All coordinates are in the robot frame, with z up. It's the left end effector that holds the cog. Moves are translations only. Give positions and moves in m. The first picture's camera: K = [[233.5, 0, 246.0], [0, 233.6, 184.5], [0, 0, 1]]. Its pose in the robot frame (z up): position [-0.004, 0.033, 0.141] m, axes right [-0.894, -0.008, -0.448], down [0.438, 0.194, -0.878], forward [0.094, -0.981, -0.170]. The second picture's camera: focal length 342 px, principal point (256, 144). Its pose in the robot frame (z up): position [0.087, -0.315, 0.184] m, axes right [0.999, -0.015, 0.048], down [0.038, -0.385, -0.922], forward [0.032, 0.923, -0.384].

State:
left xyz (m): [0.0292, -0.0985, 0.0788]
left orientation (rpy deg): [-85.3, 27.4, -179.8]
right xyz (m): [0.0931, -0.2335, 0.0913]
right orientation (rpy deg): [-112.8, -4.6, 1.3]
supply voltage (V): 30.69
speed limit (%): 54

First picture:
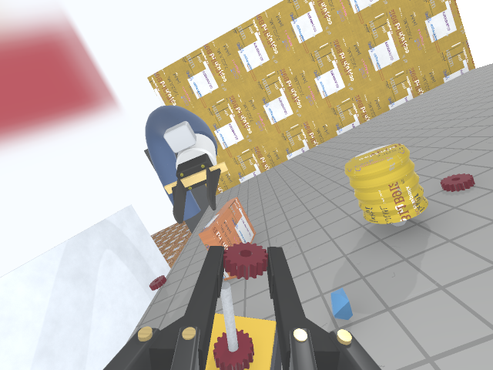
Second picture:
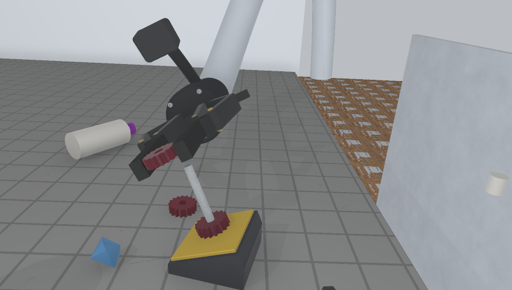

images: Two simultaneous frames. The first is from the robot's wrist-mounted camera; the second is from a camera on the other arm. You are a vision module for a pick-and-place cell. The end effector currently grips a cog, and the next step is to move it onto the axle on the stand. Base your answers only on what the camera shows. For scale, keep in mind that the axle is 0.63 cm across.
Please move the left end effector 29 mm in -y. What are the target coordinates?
[0.0292, -0.1275, 0.0788]

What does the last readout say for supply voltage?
30.69 V
